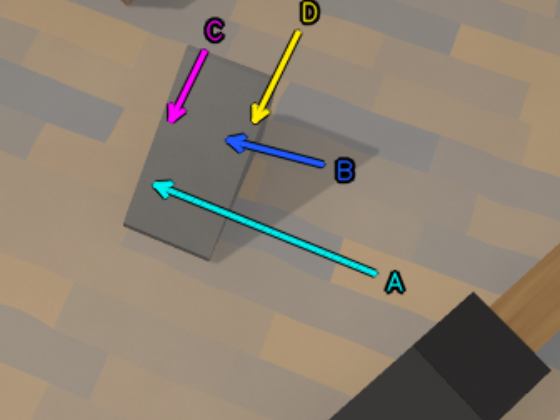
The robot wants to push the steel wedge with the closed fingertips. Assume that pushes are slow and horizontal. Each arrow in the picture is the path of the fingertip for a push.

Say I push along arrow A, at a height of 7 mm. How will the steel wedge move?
It slides, and turns clockwise by about 60° (seen from above).
